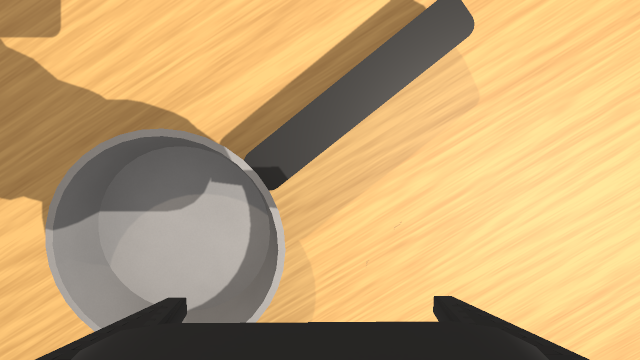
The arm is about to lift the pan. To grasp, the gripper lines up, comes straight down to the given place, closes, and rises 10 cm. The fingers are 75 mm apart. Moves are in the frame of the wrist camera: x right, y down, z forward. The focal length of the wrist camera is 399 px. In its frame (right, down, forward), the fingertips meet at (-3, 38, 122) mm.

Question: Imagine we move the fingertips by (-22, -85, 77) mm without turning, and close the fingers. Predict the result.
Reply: A finger hits the pan on the way in.
